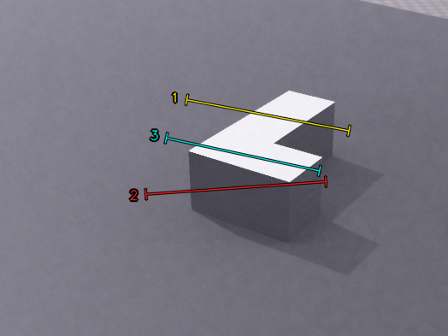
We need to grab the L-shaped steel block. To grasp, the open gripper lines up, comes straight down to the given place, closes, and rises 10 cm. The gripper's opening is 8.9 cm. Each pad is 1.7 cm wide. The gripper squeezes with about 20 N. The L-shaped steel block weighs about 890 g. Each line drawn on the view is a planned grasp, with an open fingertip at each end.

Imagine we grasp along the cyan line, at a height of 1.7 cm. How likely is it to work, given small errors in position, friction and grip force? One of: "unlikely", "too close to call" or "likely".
likely
